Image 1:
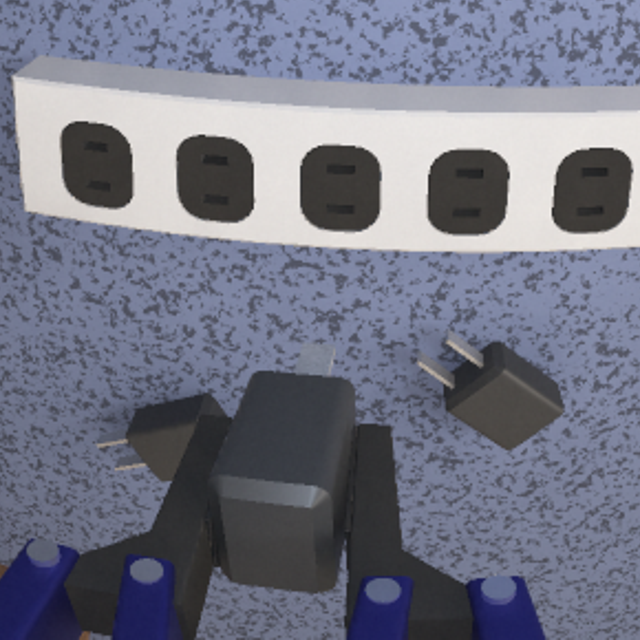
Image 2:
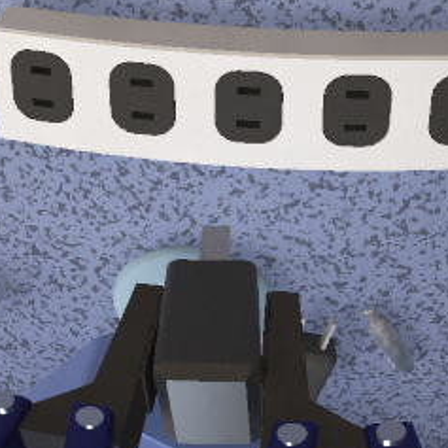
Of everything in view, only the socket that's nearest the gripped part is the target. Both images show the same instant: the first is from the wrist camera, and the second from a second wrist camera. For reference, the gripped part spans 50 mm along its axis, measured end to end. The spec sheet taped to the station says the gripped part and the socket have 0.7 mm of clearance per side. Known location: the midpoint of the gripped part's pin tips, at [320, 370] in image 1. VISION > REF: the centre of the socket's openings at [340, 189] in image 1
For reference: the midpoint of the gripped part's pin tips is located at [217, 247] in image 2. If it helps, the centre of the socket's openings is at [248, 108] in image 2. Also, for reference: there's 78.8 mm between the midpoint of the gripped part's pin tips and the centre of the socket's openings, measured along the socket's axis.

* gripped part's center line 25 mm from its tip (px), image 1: [298, 448]
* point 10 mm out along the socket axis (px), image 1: [337, 205]
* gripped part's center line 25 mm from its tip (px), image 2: [214, 321]
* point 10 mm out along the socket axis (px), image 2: [246, 122]
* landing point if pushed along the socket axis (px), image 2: [244, 100]
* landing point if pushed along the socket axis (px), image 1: [344, 198]
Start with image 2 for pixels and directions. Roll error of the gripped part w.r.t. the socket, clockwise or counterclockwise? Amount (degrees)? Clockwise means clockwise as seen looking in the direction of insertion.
2.1 degrees counterclockwise
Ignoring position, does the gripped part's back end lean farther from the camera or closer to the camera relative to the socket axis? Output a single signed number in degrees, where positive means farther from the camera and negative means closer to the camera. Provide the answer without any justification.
1.7
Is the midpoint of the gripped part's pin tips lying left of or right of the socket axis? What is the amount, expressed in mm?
2 mm left
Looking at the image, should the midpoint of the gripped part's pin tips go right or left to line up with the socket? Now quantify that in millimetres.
2 mm right
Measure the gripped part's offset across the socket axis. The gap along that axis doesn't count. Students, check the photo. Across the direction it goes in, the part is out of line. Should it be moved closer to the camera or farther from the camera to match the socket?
Farther
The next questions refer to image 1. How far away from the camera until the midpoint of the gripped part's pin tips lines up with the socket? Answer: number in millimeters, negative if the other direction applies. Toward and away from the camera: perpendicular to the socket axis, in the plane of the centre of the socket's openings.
-3
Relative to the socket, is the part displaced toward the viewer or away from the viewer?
Away from the viewer
